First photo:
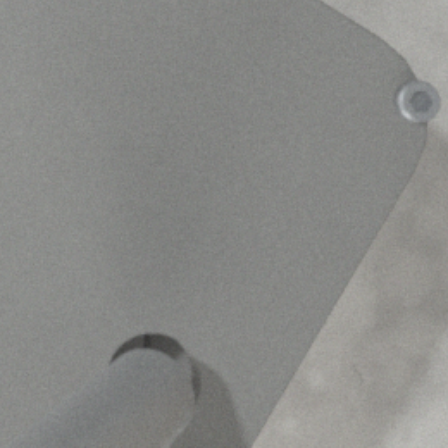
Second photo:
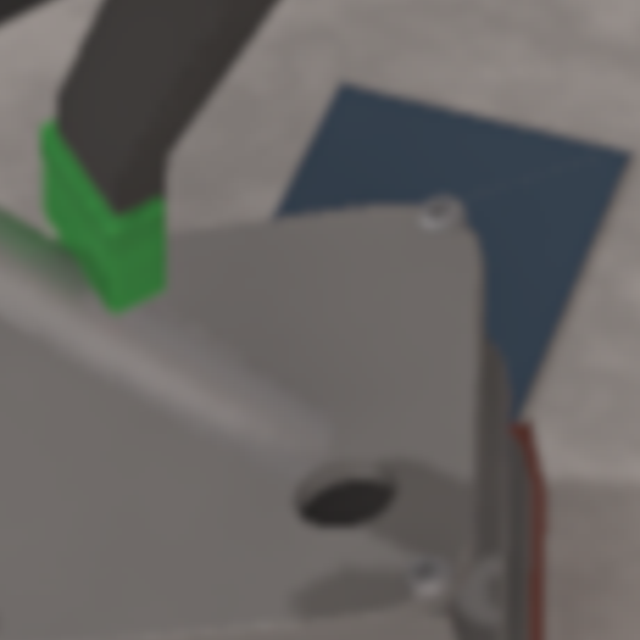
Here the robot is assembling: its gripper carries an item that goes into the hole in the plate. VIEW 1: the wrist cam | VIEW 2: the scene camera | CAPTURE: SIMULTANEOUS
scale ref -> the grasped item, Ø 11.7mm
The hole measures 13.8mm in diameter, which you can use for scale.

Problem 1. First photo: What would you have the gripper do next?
Swing the item's tail end 33° right, pivoting on its tip. Shift the item 4 mm right and 2 mm toward the bottom of the picture. Then guide it straight in.
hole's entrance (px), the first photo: (153, 381)
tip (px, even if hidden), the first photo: (151, 391)
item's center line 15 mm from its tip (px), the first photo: (119, 422)
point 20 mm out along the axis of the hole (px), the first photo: (205, 427)
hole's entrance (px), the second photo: (345, 494)
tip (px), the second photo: (300, 443)
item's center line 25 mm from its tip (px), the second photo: (177, 369)
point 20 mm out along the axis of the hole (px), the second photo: (316, 380)
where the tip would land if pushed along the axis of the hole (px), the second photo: (315, 500)
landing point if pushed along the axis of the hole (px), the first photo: (127, 370)
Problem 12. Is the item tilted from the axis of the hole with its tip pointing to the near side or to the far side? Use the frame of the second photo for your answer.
far side
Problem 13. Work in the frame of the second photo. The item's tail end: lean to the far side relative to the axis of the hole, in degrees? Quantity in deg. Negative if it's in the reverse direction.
-13
